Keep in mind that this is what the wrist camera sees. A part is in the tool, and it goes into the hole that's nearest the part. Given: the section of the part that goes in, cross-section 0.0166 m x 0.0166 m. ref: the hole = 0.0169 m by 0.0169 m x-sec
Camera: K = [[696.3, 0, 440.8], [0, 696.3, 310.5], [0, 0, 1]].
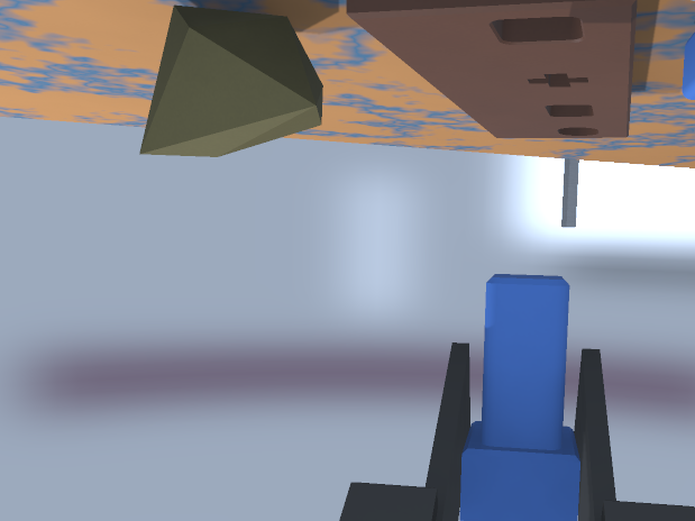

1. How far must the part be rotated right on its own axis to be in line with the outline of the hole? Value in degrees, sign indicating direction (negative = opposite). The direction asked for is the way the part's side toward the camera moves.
-7
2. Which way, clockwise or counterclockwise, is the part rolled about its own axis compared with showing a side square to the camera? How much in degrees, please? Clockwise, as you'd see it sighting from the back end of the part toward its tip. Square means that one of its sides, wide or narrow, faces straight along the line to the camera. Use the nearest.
0°
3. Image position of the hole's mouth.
(538, 31)
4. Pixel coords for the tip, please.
(527, 276)
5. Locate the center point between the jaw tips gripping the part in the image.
(523, 388)
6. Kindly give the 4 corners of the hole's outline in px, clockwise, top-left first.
(489, 20), (578, 16), (583, 41), (503, 44)
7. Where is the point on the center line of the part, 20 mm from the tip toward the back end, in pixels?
(524, 371)
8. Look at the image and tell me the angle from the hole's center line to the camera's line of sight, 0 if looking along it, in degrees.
74
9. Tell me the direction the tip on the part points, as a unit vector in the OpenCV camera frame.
[0.03, -0.99, -0.11]
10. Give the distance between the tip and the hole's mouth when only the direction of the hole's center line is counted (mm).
49.0
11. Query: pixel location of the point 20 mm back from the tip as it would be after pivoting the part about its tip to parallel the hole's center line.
(523, 371)
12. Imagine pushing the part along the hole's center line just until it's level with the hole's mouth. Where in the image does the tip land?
(538, 31)
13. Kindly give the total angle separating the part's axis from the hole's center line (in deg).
0
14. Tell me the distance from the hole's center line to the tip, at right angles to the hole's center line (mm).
0.1
